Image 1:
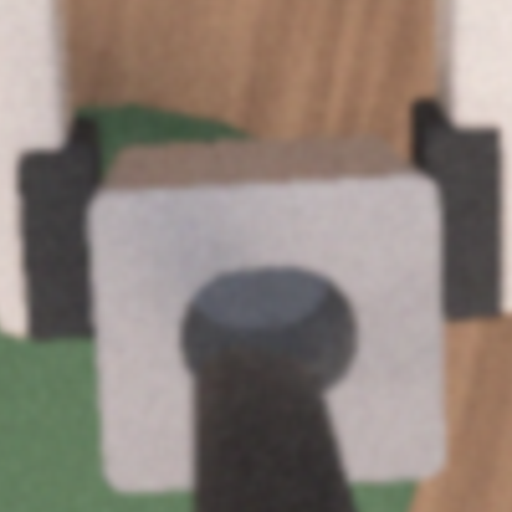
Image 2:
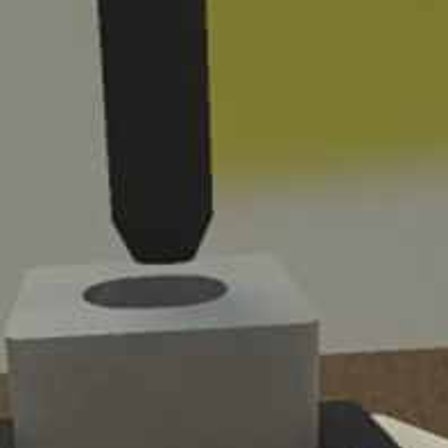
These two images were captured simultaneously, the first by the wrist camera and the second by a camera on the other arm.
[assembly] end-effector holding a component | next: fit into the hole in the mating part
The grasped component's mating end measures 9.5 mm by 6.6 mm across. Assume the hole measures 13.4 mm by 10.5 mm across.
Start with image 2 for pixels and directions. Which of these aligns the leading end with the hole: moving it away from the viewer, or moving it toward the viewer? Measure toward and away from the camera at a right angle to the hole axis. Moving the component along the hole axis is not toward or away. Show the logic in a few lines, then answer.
Leading end at (164,259), hole at (154,290)
Gap along the axis ≈ 2.2 mm
Pushed straight in, it lands at (164,281)
Its miss has a component of 8.8 px away from the viewer
Scale that way ≈ 2.97 px/mm
Offset = 8.8 / 2.97 = 3.0 mm
Answer: toward
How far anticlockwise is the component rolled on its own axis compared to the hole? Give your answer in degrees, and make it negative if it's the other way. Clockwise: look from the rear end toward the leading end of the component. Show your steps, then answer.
Across its leading end, its midline runs from (134,259) to (194,258)
Matched to the hole, that would run from (133,261) to (194,257)
So it's rolled about 12° clockwise
Answer: -12
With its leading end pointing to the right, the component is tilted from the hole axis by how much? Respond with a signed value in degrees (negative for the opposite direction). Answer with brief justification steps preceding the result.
Leading end at (164,259)
20 mm back along its center line: (153,38)
If it were straight, that would be at (154,38)
The difference has a component of 1.2 px to the left
At about 11.45 px/mm, that's 1.2 / 11.45 = 0.1 mm
Its rear end leans asin(0.1 / 20) = 0° that way
Answer: 0
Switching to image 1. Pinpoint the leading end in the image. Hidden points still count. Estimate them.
(256,382)
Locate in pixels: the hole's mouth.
(268,337)
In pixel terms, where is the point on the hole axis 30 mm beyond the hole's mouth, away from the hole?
(283,425)
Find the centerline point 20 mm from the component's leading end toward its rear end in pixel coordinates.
(265,451)
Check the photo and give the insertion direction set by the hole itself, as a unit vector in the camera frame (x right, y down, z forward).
[0.04, -0.21, 0.98]
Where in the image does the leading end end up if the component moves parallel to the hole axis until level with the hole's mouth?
(255,376)
